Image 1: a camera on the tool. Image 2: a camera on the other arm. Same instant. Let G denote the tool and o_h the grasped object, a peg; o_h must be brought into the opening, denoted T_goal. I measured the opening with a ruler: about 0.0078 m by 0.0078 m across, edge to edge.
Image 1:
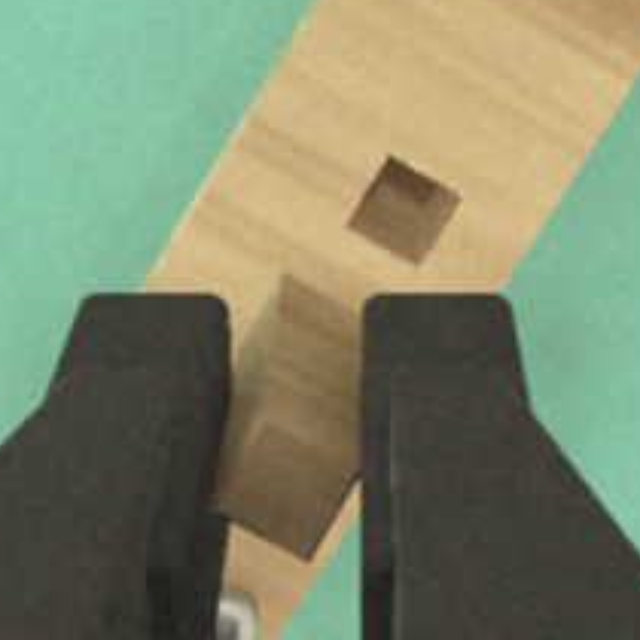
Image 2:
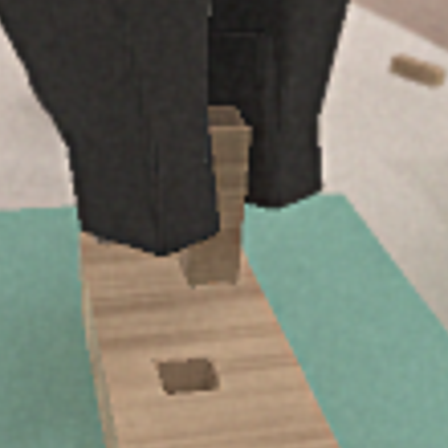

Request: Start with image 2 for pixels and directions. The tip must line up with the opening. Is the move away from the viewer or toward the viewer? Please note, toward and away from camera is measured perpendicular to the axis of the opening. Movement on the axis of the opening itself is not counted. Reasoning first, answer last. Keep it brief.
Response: Image 2: tip at (207, 272), opening at (187, 373)
Image 1: tip at (300, 329), opening at (404, 212)
Let g be the gap along the axis, d the offset away from image 2's camera, and s the offset to the right in image 2
s ≈ 2.2 mm
In image 2 it looks 14.6 mm out along the axis: 0.8 g + 0.59 d - 0.01 s = 14.6
In image 1 it looks -9.0 mm across the axis (right is positive): -0.73 d - 0.69 s = -9.0
Solving: g = 10.7 mm, d = 10.2 mm
=> Toward

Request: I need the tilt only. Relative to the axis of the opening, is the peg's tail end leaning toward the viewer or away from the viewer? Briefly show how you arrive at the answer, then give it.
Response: If it were straight, the peg would be seen about 60° from end-on
It's seen about 57° from end-on
Its tail end leans 60 - 57 = 3° toward the viewer, so its tip points away from the viewer
=> Toward

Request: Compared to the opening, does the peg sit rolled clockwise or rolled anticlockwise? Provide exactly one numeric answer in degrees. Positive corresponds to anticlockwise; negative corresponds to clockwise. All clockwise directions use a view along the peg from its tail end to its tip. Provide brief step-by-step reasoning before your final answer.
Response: Across its tip, its midline runs from (185, 274) to (228, 270)
Matched to the opening, that would run from (185, 273) to (228, 270)
So it's rolled about 1° anticlockwise
=> 1

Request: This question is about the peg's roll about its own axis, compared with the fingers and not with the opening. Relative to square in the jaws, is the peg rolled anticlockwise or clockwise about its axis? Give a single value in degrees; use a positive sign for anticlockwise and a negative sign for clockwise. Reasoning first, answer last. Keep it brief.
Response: Across its tip, its midline runs from (185, 274) to (228, 270)
Square in the fingers, that would run from (190, 279) to (223, 264)
So it's rolled about 30° clockwise
=> -30
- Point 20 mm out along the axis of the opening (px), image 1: (410, 310)
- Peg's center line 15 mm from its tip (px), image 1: (292, 417)
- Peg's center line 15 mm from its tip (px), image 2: (212, 179)
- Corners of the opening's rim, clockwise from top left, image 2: (155, 360), (209, 355), (220, 387), (164, 393)
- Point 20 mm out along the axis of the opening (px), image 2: (191, 248)
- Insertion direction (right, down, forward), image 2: [-0.08, 0.86, 0.51]
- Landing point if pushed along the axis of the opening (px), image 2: (204, 333)
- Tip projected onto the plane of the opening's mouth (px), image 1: (308, 275)
